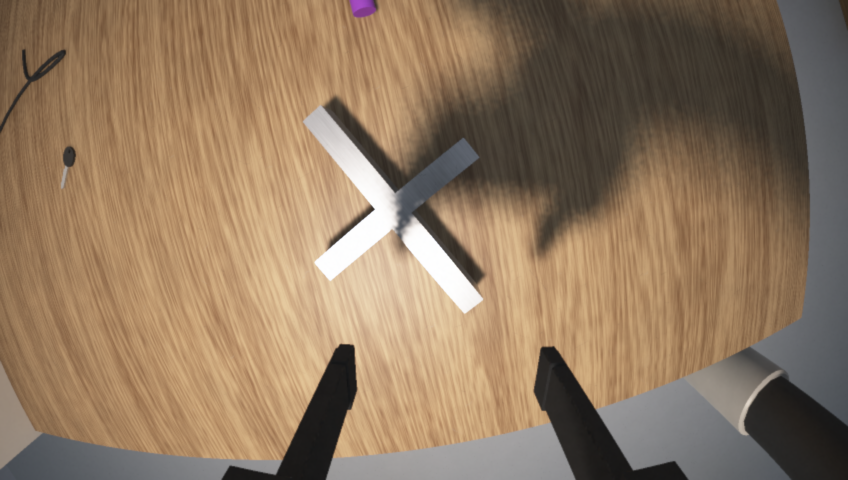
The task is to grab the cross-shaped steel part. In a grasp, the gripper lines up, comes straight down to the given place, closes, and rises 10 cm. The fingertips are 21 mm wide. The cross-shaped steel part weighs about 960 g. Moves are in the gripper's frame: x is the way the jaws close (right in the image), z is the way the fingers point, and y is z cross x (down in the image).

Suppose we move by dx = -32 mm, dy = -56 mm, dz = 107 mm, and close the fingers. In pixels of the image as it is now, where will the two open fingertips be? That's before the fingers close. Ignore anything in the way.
(337, 208) and (455, 210)

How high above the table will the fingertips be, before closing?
12 mm

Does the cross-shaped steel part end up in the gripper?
Yes.

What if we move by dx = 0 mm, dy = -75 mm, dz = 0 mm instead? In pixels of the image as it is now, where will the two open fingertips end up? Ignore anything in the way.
(350, 192) and (555, 198)

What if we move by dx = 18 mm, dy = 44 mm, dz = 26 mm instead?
(401, 413) and (543, 411)
